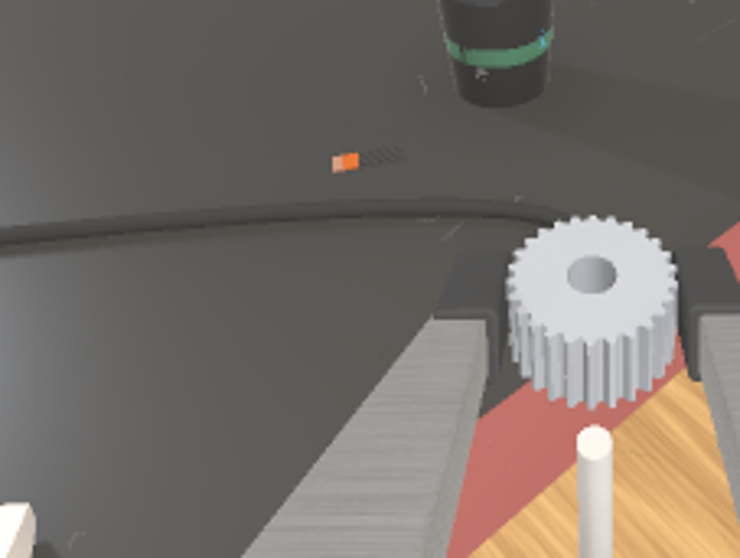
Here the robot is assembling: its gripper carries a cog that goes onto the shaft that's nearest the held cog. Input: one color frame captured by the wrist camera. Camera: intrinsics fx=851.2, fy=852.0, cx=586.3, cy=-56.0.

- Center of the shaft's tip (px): [594, 442]
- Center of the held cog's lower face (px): [592, 335]
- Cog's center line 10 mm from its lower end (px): [592, 290]
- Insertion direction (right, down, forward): [0.01, 0.91, 0.41]
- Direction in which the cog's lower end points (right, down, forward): [0.01, 0.91, 0.40]
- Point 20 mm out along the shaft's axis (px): [592, 363]
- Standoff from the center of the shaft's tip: 27.2 mm
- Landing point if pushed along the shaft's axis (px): [594, 446]
